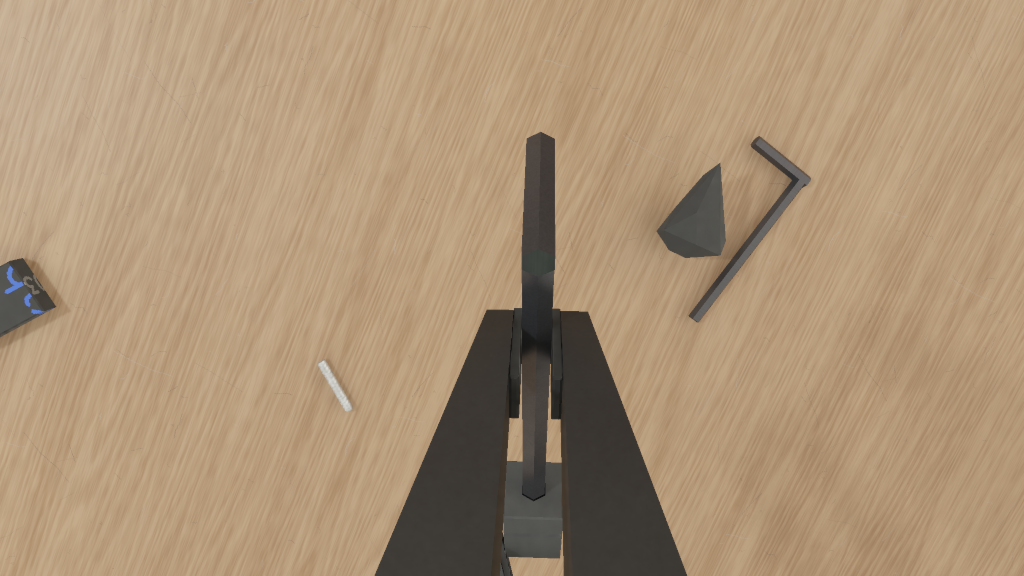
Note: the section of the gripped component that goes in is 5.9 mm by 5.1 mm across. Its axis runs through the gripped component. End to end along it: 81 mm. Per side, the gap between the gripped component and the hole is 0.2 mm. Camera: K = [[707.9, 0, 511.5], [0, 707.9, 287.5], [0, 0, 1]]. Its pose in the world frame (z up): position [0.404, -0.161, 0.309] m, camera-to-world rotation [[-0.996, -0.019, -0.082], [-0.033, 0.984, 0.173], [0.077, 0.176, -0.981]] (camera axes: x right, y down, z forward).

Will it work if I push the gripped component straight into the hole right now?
Yes. It's lined up and straight, so guide it straight in.
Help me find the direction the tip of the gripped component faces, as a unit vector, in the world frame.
[-0.09, 0.80, -0.60]
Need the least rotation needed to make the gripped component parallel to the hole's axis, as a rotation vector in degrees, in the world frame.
[0, 0, 0]
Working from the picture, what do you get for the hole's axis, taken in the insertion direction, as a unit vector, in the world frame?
[-0.09, 0.80, -0.60]
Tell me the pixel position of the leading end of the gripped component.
[533, 488]
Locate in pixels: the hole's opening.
[533, 488]
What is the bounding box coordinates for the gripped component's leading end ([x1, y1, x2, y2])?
[522, 477, 544, 499]
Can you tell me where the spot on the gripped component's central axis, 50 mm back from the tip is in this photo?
[536, 360]
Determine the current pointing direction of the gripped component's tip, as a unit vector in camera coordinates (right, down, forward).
[0.01, 0.68, 0.73]
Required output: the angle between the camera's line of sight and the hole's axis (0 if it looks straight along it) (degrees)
27.2 degrees
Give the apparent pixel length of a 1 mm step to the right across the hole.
4.2
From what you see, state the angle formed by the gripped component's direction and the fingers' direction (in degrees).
73.2 degrees
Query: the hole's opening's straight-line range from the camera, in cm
17.4 cm
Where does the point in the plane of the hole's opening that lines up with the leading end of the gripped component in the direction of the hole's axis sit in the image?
[533, 488]
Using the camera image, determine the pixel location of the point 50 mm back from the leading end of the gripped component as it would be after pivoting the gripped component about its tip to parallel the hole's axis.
[536, 360]
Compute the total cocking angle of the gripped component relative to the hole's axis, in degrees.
0.0 degrees
